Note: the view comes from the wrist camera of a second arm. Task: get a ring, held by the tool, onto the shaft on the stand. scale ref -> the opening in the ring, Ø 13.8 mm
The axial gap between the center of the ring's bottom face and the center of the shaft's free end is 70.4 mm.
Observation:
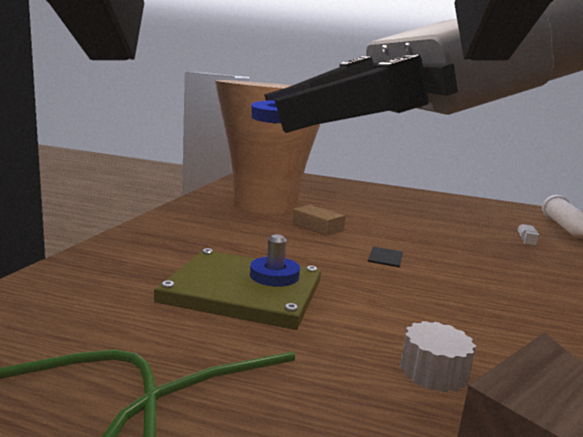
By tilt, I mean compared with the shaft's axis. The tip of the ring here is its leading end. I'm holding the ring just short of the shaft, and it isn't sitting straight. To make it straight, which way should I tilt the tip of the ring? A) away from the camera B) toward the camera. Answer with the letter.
B
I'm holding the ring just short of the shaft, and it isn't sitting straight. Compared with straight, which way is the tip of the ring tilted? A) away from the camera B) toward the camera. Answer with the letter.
A
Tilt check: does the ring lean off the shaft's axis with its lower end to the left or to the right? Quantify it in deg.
right, 3.0°
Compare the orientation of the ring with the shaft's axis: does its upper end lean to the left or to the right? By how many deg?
left, 3.0°
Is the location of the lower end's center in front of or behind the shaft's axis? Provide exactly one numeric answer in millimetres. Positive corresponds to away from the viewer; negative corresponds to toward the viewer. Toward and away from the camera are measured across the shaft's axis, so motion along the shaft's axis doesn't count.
2.2
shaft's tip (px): [277, 236]
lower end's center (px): [278, 117]
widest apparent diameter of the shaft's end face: 12 px
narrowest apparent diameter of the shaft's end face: 4 px
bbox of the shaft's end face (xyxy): [271, 234, 283, 238]
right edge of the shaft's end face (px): [283, 236]
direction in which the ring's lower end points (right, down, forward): [-0.04, 0.92, 0.39]
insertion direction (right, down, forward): [-0.09, 0.96, 0.28]
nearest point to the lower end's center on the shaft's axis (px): [287, 118]
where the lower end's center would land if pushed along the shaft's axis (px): [269, 234]
